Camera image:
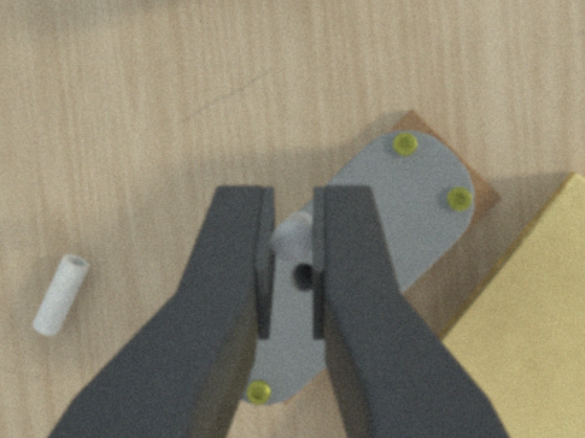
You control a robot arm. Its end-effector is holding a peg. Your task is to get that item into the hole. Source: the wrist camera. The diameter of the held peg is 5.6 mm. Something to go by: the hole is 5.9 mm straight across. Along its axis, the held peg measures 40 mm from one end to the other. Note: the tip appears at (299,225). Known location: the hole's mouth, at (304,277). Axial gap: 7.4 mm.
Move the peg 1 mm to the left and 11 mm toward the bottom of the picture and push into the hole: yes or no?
No. Tilt the peg's back end 10 deg to the left, pivoting on its tip. Then make that move, and slide it straight in.
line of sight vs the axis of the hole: 13 deg
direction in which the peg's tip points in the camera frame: [0.00, 0.07, 1.00]
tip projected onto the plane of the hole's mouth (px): (307,224)
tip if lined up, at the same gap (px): (296,282)
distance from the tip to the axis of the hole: 11 mm
